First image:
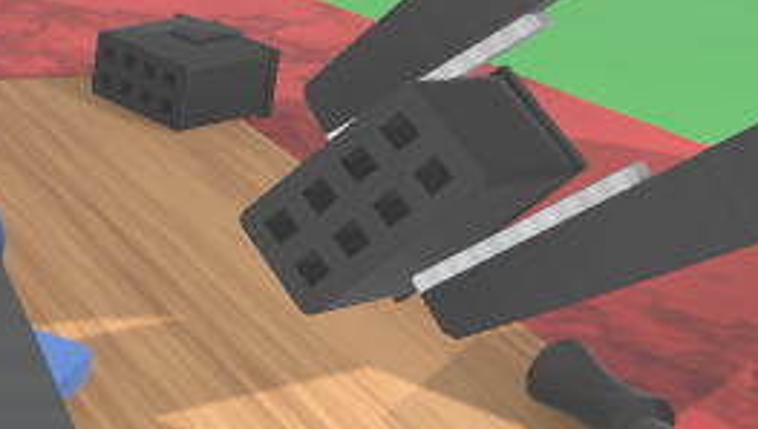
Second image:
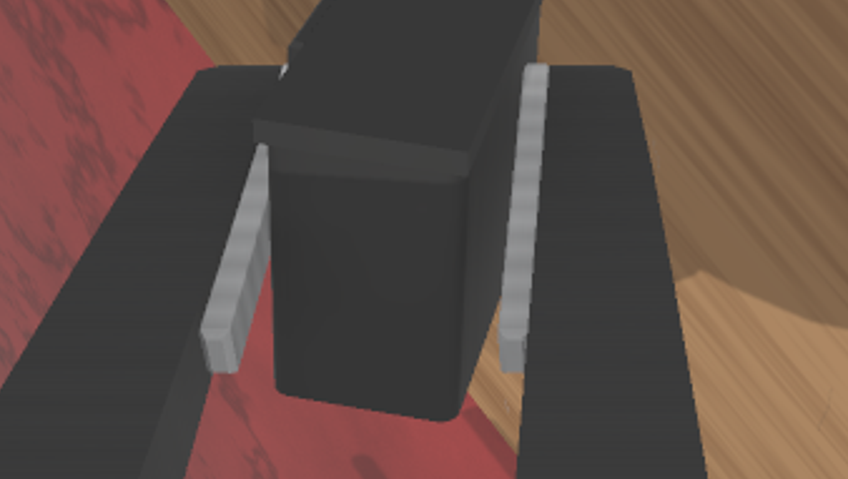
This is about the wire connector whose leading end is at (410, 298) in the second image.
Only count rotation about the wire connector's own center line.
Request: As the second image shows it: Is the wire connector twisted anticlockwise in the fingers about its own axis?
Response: No
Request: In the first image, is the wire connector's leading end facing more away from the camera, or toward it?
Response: Toward
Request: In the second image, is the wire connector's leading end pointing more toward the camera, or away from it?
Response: Away
